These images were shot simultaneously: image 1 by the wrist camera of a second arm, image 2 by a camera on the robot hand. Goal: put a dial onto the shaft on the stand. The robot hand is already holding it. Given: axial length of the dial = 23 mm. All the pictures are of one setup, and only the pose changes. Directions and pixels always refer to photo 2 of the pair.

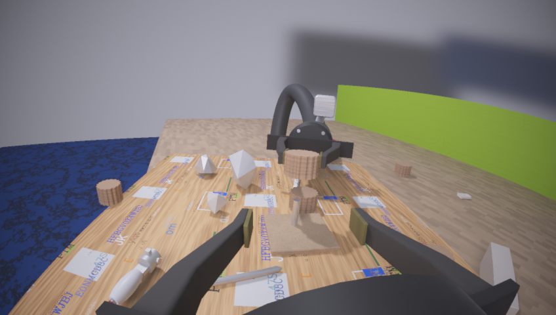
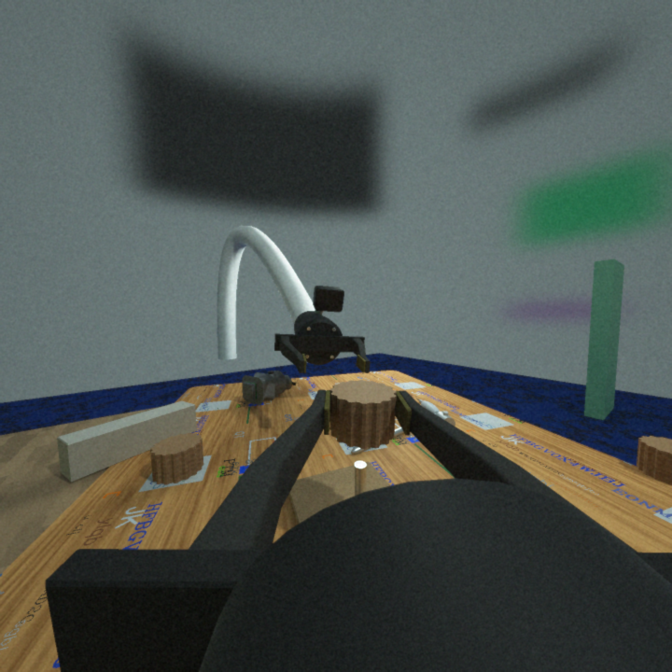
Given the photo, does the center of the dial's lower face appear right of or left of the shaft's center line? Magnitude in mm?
Right, 1.0 mm
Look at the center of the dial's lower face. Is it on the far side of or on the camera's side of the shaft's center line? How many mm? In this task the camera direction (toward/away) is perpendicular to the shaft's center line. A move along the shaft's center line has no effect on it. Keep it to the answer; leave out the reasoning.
Camera's side, 8.3 mm
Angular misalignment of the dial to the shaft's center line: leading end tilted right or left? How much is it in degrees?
Left, 2°
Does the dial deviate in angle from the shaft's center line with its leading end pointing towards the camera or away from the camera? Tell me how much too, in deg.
Away, 4°
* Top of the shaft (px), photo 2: [360, 464]
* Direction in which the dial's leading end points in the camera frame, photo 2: [-0.01, 0.99, 0.14]
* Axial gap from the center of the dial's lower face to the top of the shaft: 24.7 mm

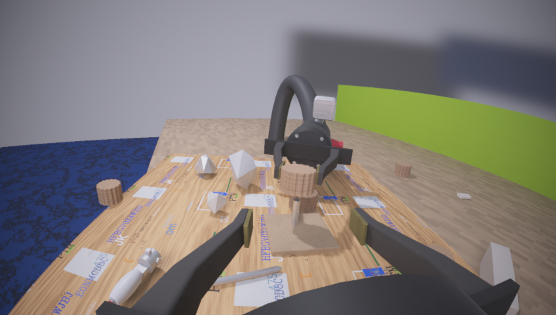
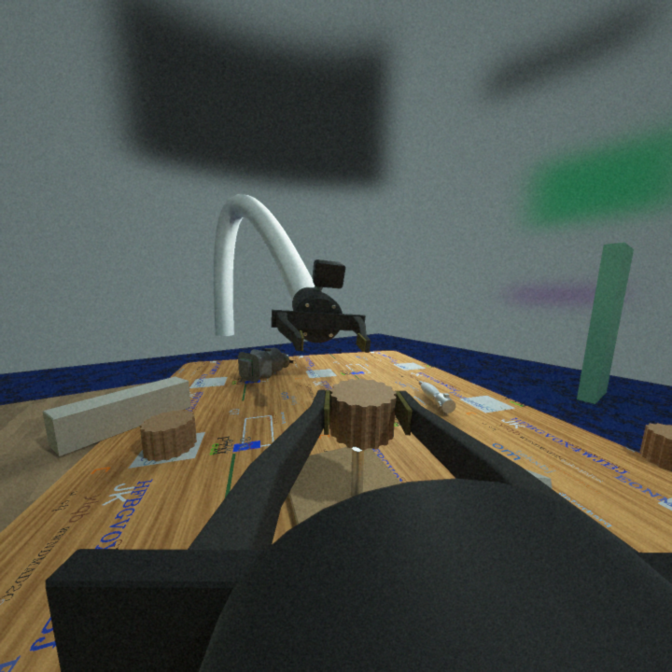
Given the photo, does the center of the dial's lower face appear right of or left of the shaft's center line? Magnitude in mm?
Right, 1.6 mm
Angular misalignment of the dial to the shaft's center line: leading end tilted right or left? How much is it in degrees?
0°
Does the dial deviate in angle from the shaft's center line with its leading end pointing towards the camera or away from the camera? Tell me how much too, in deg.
Away, 3°
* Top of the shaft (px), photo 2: [358, 447]
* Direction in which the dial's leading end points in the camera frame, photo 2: [-0.01, 0.98, 0.21]
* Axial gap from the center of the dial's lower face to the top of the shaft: 10.8 mm
